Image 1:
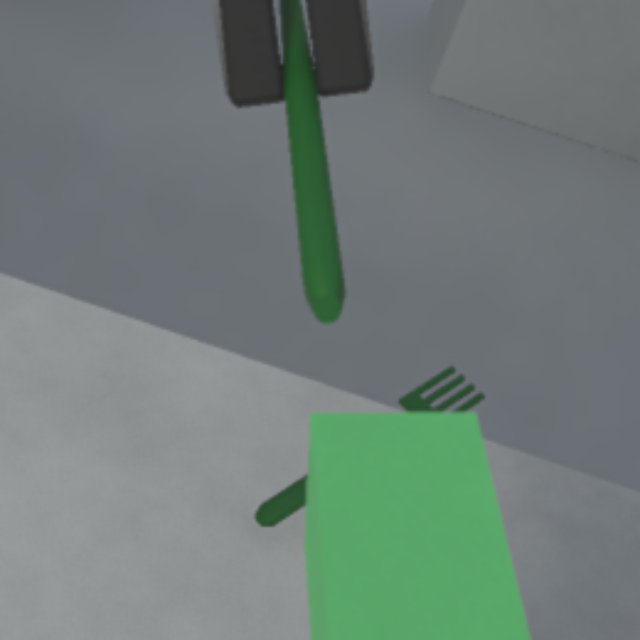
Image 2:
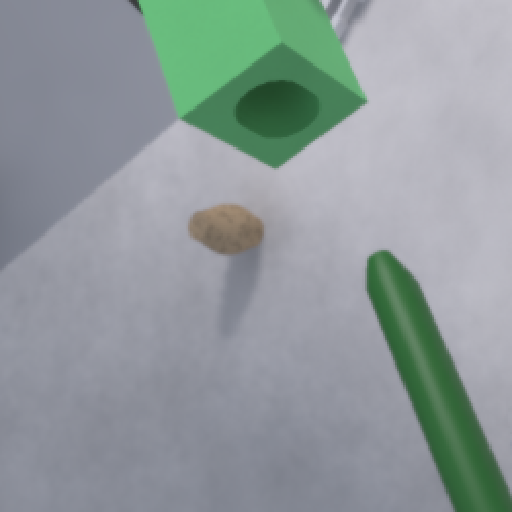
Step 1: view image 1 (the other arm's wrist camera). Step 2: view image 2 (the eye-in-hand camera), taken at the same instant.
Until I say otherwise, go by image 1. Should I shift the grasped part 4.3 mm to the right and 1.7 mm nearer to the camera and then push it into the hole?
No. Tilt the grasped part's rear end 4° further from the camera, pivoting on its leading end. Roll it 8° anticlockwise, as seen from its rear end. Then make that move, and guide it straight in.
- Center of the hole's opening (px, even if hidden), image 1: [387, 482]
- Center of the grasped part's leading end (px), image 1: [327, 309]
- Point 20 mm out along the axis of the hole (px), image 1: [366, 338]
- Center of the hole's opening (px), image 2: [278, 110]
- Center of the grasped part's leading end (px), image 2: [382, 261]
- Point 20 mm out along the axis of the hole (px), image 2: [326, 228]
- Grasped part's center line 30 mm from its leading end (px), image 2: [474, 481]
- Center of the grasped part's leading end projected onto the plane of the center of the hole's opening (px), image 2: [311, 99]
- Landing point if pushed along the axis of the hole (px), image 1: [347, 497]
